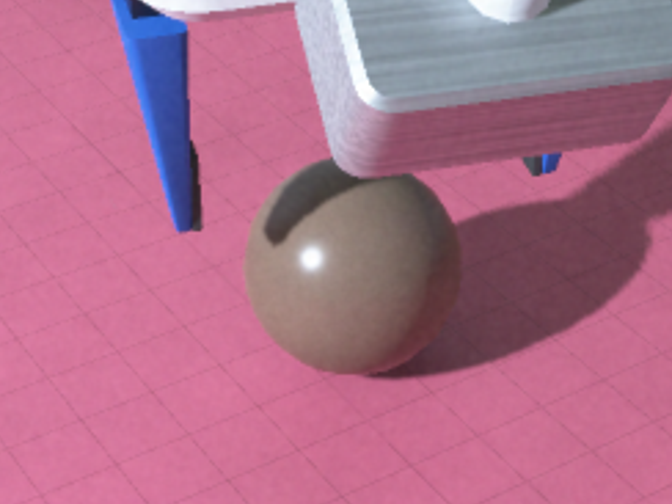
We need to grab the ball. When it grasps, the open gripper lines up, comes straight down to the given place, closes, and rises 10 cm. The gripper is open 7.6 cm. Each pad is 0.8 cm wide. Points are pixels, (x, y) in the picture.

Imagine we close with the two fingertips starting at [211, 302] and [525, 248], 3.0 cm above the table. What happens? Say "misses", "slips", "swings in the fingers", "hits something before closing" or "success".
success
